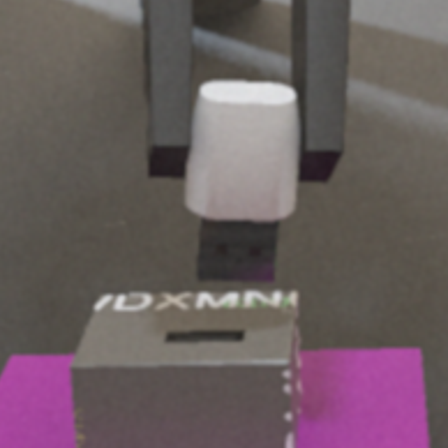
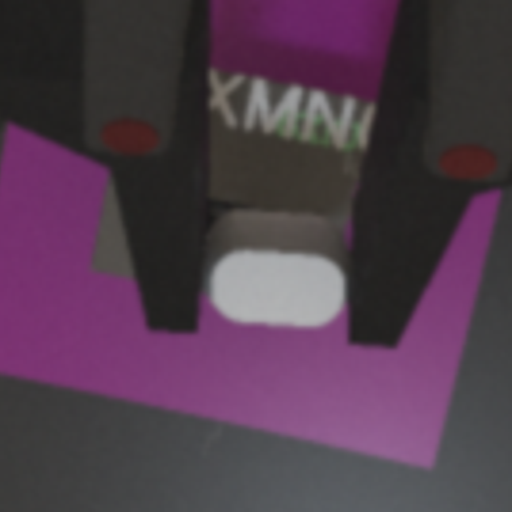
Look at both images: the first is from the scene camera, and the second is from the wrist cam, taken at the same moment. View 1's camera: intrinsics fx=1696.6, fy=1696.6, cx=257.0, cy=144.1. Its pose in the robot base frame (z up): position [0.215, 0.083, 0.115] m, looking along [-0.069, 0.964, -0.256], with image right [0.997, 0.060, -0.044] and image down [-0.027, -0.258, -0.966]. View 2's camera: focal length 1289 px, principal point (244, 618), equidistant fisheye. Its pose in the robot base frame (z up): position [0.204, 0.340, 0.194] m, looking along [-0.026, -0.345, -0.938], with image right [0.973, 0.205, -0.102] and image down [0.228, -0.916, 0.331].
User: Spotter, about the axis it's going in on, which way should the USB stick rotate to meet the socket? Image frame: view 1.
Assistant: Clockwise
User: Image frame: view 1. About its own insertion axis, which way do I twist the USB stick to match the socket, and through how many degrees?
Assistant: Clockwise, through 8 degrees.
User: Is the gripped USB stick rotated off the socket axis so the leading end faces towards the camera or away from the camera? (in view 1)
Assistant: Away
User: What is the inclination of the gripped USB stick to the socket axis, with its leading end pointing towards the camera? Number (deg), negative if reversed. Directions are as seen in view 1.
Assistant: -10
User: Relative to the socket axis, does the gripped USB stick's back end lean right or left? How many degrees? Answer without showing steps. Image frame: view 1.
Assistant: Right, 6°
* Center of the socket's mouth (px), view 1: (205, 336)
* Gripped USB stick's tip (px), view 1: (235, 275)
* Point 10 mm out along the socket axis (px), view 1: (201, 275)
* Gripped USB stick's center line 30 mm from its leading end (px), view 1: (247, 98)
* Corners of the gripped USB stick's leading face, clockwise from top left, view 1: (195, 267), (272, 269), (274, 283), (197, 281)
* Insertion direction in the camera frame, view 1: [0.04, 0.97, 0.26]
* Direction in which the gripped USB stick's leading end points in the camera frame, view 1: [-0.07, 0.91, 0.41]
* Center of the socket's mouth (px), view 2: (243, 223)
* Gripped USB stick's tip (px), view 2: (275, 228)
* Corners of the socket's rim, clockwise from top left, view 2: (202, 196), (292, 215), (284, 250), (194, 231)
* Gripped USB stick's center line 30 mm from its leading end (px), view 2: (277, 286)
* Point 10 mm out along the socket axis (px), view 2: (235, 225)
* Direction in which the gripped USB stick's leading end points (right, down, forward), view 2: [0.02, -0.49, 0.87]
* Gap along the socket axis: 9.6 mm
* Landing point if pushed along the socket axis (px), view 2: (281, 226)
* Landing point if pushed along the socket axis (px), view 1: (237, 334)
